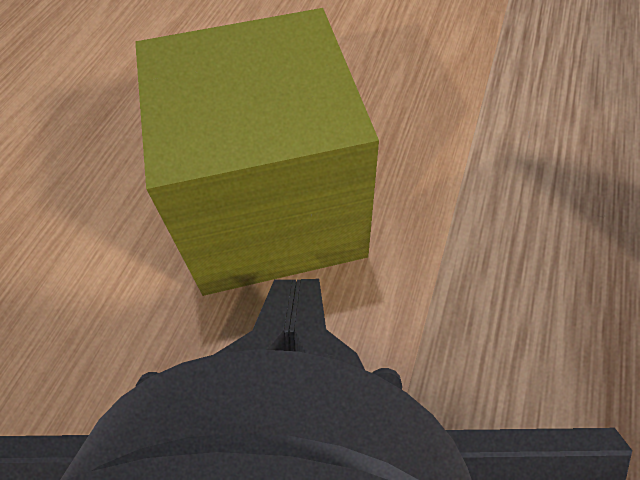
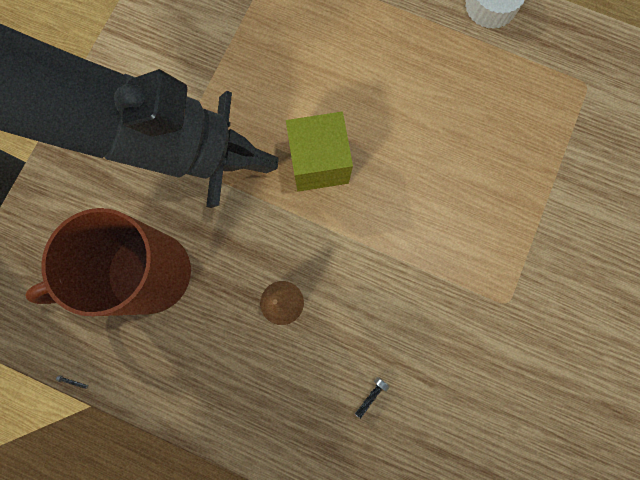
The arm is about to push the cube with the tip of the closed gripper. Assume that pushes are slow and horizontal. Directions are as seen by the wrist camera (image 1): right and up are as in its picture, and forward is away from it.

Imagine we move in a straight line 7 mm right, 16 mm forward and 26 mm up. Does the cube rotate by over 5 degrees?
Yes
